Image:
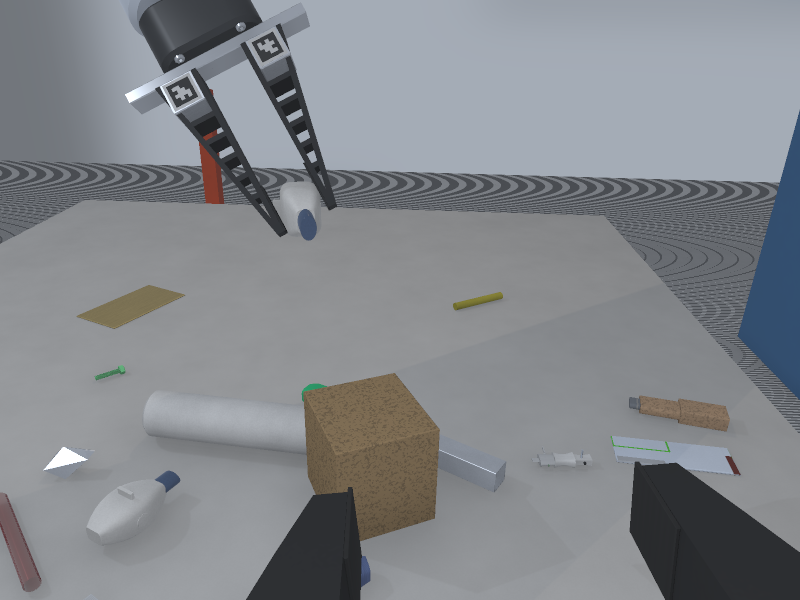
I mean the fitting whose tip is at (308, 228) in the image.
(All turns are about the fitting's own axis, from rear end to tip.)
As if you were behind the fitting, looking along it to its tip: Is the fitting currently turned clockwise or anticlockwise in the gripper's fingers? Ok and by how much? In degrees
Anticlockwise, 26 degrees
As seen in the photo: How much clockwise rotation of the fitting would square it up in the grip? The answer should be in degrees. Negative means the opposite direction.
-26
